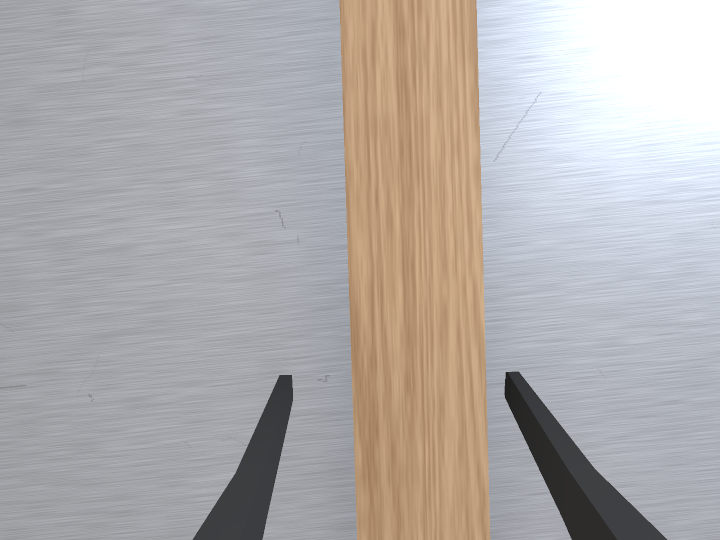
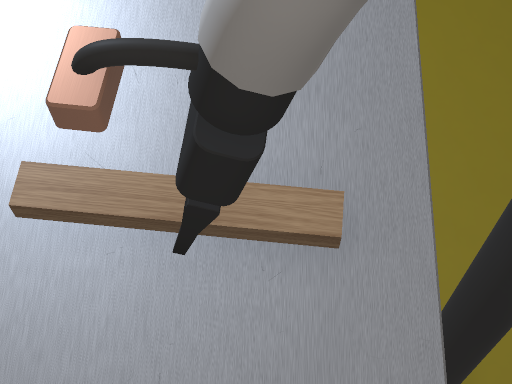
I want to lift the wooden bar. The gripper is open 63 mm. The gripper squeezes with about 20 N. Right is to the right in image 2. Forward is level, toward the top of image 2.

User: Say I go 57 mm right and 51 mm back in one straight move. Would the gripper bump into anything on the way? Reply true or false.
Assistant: true
